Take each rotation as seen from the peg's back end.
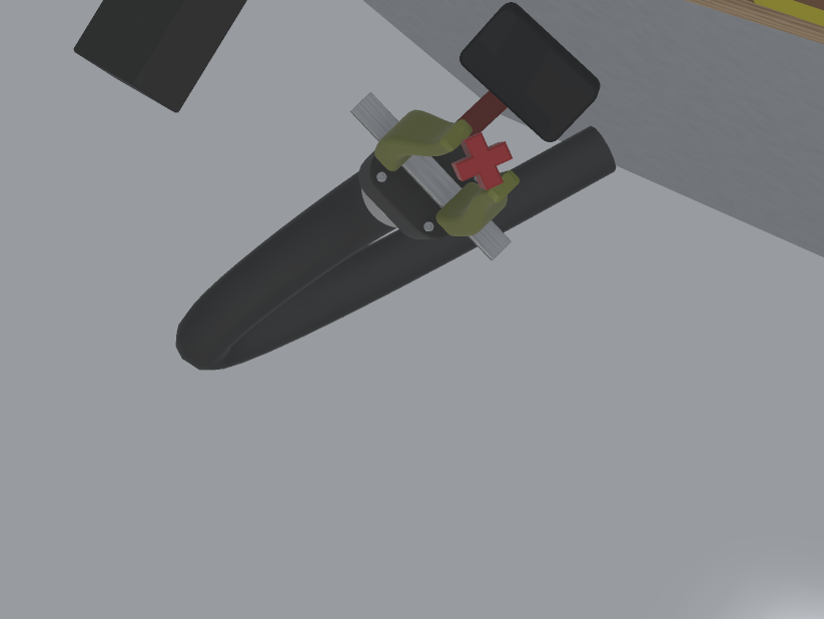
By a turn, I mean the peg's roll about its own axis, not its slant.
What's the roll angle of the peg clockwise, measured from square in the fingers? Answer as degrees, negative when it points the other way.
-19
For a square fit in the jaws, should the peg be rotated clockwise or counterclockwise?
clockwise
